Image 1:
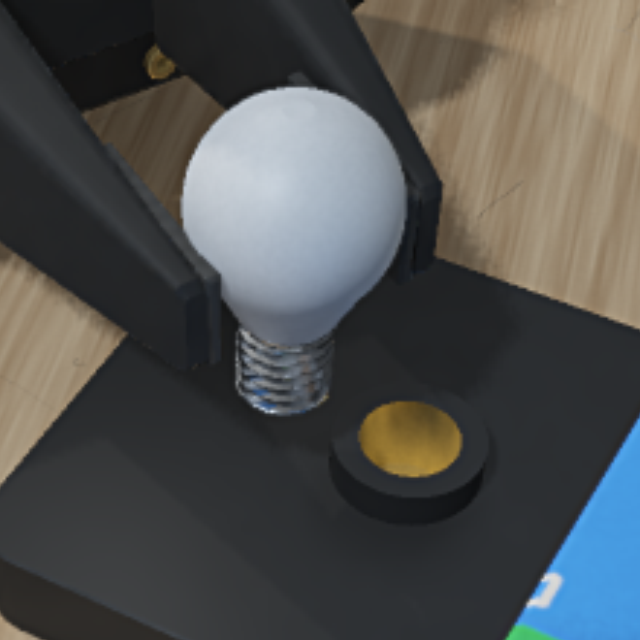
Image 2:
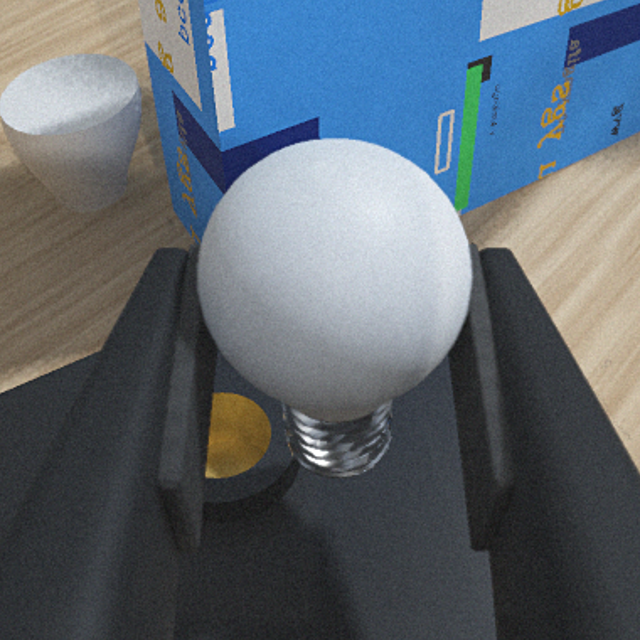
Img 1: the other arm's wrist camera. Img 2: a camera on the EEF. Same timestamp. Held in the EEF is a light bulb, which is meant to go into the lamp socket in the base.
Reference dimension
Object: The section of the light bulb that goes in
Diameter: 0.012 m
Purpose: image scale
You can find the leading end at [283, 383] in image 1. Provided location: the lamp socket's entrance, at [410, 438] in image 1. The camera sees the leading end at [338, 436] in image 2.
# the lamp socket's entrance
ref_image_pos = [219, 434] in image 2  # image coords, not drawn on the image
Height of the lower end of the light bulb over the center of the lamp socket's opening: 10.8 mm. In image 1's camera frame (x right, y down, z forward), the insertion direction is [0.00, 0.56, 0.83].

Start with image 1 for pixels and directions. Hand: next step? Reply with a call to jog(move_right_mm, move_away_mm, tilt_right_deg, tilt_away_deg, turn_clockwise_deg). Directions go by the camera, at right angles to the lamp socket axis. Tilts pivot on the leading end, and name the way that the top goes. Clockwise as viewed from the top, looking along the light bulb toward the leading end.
jog(16.6, 3.1, 0, 0, 0)
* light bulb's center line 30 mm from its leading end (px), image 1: [295, 181]
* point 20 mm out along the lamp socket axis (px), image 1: [428, 321]
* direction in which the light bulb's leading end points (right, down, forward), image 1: [0.00, 0.56, 0.83]
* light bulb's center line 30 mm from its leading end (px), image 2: [333, 248]
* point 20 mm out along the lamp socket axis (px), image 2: [199, 336]
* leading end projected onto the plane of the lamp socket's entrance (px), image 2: [339, 482]
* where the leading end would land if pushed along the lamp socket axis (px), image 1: [280, 444]
